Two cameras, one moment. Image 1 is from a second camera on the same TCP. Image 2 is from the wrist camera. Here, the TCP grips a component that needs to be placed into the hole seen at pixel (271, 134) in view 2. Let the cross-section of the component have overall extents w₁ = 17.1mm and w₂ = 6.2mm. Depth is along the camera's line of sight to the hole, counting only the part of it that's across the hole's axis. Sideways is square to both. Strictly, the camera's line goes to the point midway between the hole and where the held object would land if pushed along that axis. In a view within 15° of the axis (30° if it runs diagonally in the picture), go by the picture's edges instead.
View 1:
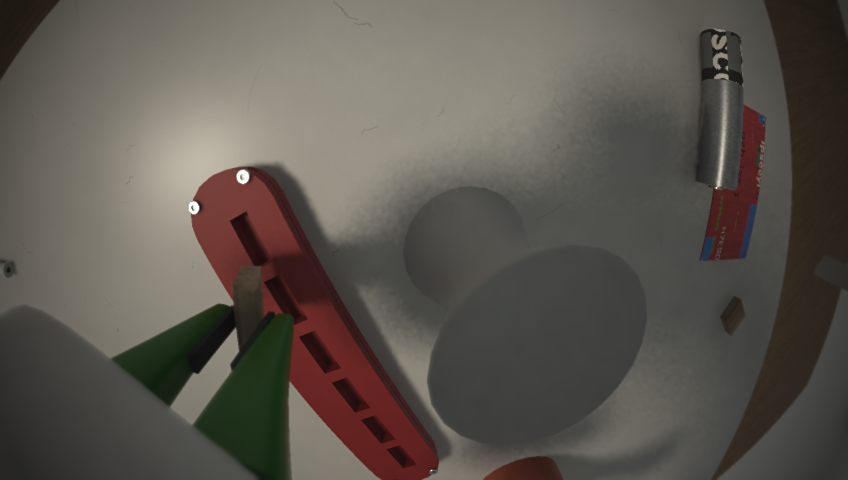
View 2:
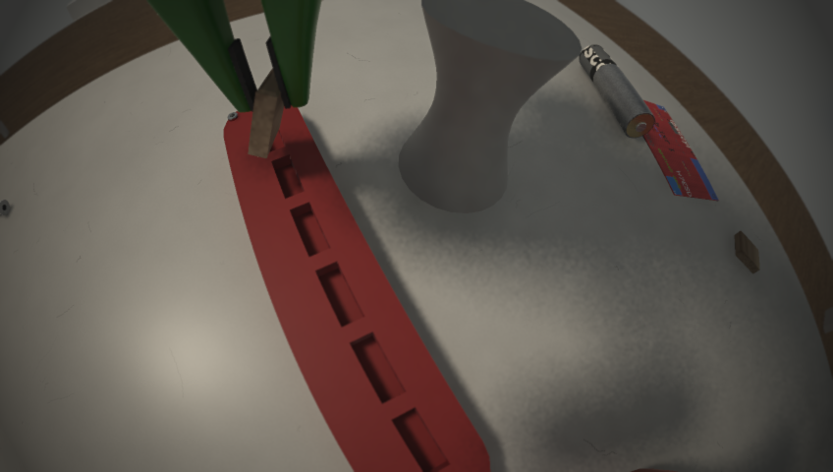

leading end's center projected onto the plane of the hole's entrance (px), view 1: (262, 281)
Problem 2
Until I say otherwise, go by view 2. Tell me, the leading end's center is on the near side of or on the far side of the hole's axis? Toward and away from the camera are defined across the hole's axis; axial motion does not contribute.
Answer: near side
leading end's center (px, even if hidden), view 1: (252, 293)
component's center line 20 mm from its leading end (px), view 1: (248, 317)
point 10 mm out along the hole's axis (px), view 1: (238, 251)
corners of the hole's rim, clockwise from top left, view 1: (229, 220), (246, 211), (273, 261), (256, 269)
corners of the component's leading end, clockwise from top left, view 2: (264, 127), (276, 130), (264, 158), (251, 155)
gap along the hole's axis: 9.3 mm
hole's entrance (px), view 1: (251, 241)
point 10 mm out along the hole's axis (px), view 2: (265, 114)
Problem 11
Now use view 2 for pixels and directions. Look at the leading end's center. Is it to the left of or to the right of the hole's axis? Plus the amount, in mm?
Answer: left, 3.1 mm
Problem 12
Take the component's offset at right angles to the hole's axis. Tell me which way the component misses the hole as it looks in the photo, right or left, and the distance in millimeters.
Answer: Left, 3.1 millimeters
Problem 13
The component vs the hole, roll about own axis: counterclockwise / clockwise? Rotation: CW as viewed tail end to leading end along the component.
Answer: clockwise
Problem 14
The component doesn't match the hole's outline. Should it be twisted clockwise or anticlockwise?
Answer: anticlockwise
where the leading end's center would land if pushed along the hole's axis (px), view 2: (270, 160)
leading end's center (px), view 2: (264, 141)
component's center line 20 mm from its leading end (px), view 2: (273, 89)
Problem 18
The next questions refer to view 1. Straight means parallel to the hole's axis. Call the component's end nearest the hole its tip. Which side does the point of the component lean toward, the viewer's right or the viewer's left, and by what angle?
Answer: The viewer's left, 18°
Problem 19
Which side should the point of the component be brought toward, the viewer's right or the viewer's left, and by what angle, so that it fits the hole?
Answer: The viewer's right, 18°
